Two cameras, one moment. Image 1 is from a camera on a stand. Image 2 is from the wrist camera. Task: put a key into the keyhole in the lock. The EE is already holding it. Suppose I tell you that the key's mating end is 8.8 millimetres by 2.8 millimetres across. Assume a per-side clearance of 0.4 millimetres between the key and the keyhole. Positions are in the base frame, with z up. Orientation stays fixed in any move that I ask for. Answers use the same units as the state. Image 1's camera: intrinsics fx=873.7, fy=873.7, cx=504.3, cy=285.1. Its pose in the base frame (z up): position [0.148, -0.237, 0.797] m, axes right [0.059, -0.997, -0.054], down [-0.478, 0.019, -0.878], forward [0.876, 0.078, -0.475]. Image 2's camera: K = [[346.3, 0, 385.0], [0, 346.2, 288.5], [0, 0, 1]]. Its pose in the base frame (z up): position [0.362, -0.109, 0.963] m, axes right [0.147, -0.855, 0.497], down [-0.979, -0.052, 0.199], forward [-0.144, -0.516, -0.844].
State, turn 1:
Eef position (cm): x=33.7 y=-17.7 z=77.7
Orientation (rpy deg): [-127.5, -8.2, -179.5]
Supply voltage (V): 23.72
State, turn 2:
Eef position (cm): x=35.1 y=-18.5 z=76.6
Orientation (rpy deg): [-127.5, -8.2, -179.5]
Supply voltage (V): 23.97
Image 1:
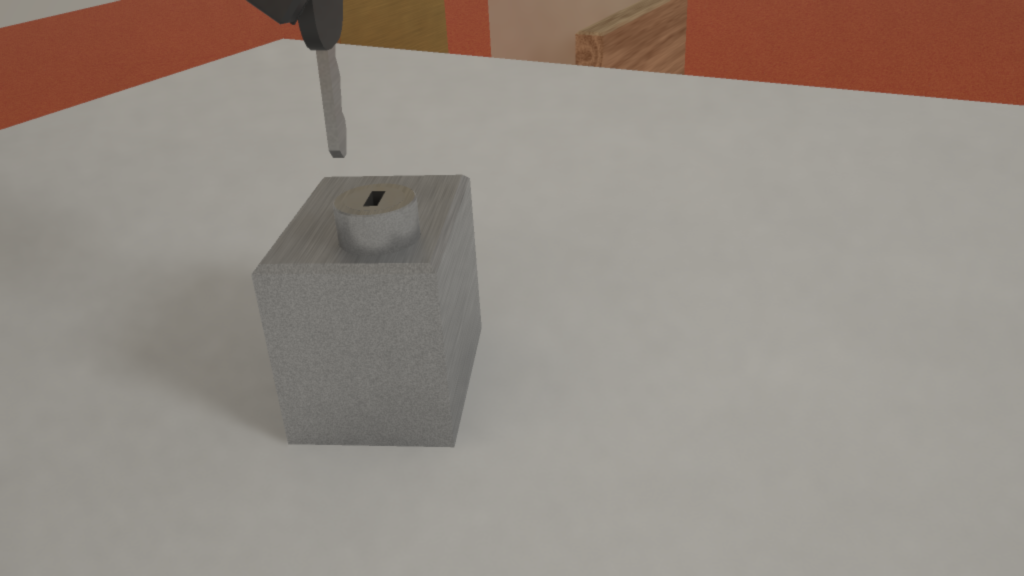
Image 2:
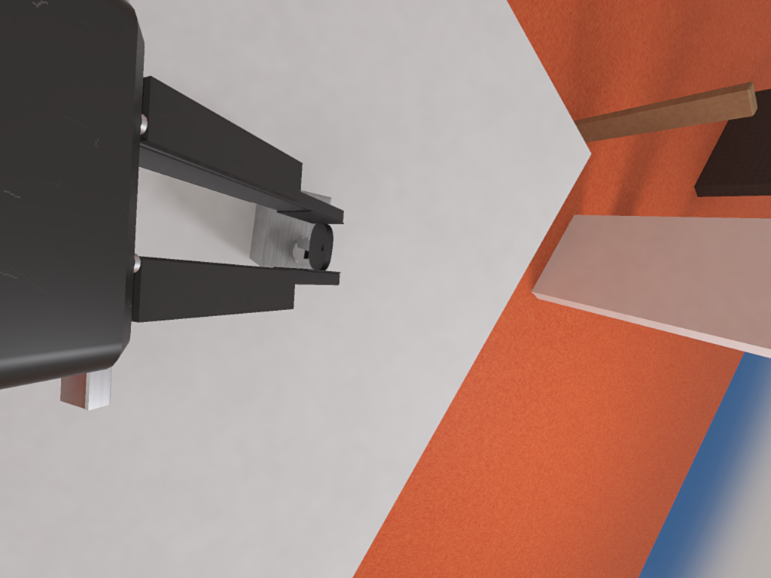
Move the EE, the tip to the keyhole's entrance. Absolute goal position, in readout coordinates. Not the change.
x=34.3 y=-19.4 z=75.8
